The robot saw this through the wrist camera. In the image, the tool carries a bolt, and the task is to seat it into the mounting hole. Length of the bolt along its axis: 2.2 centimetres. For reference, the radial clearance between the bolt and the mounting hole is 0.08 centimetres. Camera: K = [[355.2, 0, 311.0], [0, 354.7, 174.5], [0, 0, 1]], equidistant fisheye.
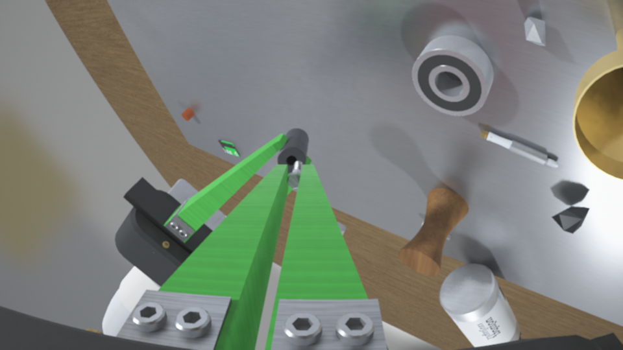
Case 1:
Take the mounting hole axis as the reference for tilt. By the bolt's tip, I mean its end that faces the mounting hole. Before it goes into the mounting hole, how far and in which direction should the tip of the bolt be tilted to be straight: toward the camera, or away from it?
2° toward the camera

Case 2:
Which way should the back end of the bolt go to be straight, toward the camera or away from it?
Away from the camera, by 2°.

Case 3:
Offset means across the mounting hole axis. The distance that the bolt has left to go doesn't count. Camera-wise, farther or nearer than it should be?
Nearer

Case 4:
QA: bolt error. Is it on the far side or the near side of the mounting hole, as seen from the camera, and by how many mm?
Near side, 6.0 mm

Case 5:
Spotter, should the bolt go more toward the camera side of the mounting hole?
No

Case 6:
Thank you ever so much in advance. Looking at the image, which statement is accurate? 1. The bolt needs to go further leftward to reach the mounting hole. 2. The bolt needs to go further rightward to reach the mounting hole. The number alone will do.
1

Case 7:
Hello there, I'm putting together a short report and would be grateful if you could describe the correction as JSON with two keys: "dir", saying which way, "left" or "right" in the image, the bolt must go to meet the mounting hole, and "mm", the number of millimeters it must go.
{"dir": "left", "mm": 3.8}

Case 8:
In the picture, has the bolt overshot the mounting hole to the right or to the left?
It has overshot to the right.
